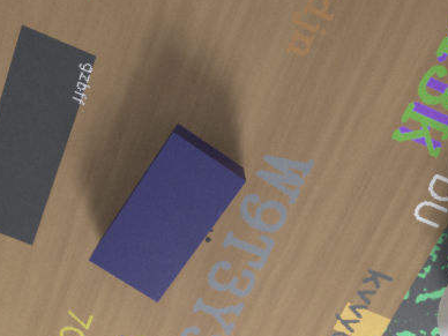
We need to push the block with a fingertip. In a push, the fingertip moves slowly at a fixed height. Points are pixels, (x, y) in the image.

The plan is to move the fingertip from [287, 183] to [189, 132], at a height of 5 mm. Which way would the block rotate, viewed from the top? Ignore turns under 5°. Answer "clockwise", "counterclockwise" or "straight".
counterclockwise

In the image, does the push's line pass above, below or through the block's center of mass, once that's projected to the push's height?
Above it

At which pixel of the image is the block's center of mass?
[167, 213]

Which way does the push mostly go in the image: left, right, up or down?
left
